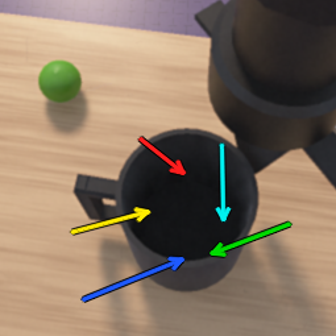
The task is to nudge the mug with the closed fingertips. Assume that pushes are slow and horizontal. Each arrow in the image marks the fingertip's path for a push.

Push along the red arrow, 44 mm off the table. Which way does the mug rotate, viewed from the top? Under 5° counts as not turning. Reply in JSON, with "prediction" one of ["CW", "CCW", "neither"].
{"prediction": "CW"}
